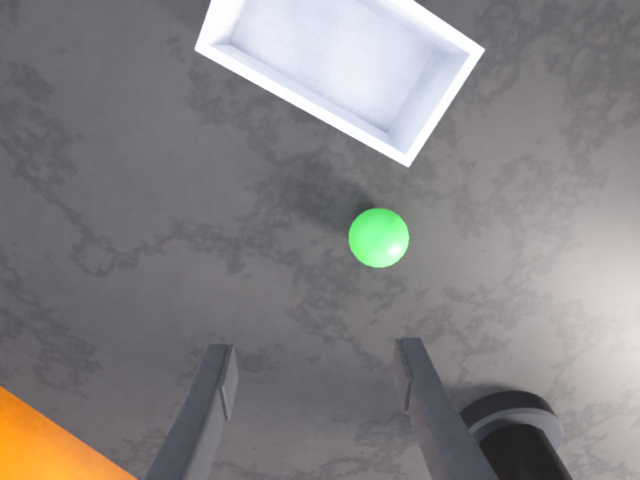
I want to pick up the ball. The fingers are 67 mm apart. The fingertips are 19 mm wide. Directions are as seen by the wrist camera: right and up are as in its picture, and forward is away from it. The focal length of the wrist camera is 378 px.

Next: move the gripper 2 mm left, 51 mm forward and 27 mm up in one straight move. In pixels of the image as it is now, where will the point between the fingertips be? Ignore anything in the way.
[313, 282]

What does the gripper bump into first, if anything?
Nothing

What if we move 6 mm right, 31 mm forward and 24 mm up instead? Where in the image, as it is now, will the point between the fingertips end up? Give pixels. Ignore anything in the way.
[327, 292]

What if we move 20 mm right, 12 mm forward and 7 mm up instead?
[360, 335]
